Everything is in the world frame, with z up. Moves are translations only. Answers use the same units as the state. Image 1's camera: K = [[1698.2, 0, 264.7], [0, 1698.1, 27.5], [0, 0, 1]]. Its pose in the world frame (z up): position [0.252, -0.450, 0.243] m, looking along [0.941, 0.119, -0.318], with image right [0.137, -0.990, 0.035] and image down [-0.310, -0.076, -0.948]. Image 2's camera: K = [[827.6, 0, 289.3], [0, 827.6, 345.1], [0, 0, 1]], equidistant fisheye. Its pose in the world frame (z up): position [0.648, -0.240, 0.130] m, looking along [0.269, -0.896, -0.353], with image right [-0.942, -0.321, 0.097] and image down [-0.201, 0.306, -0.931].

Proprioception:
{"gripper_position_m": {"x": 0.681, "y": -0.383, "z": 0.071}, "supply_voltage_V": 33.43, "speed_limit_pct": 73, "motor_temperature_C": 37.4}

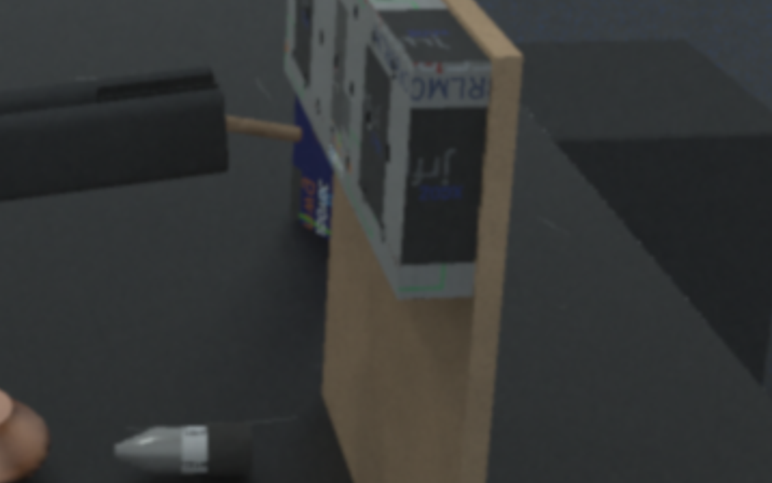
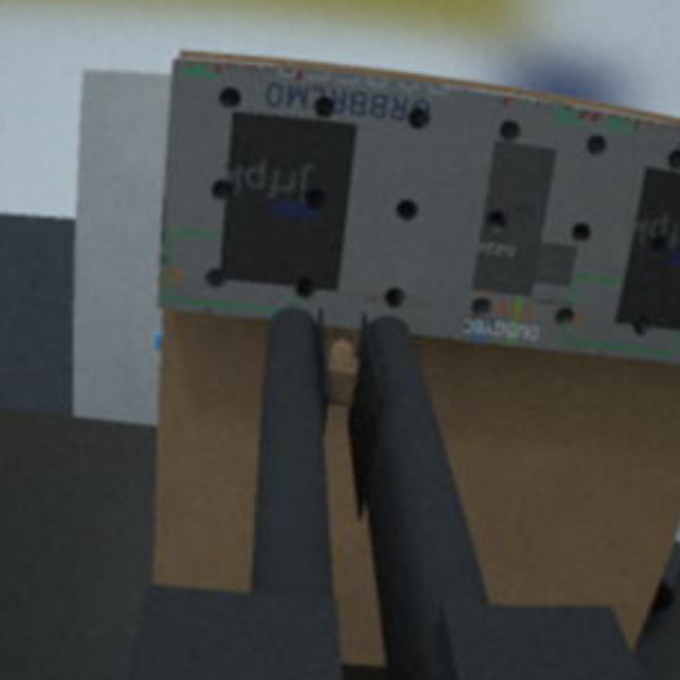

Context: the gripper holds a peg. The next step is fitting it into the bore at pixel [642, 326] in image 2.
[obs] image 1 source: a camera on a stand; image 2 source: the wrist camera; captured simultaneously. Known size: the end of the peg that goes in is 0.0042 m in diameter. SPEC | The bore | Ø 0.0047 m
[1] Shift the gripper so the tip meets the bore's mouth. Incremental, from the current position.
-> {"x": -0.065, "y": -0.022, "z": 0.012}
